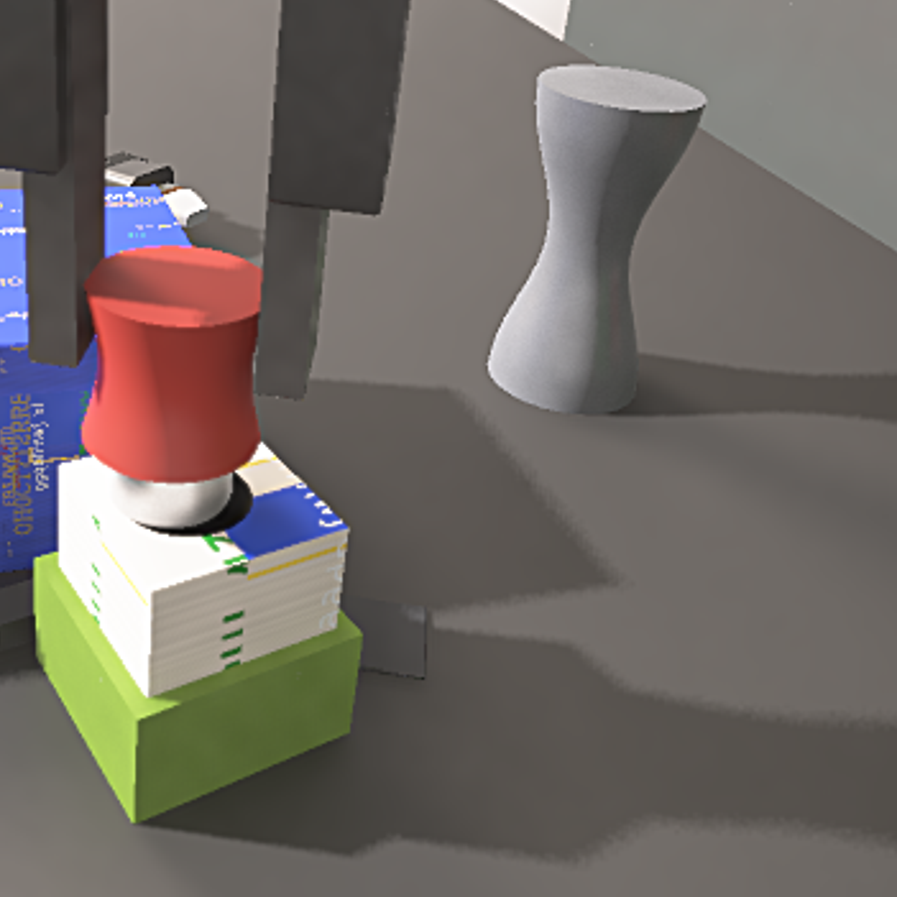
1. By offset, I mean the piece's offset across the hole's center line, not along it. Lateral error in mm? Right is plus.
-3.9 mm
